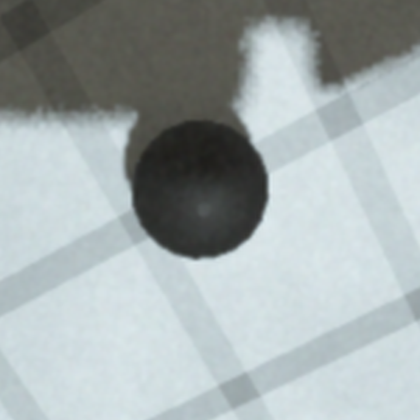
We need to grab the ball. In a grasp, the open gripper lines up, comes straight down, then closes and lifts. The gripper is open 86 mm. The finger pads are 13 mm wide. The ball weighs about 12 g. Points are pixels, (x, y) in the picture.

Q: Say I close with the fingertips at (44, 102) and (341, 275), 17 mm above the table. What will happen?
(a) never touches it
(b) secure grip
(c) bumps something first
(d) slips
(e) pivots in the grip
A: b
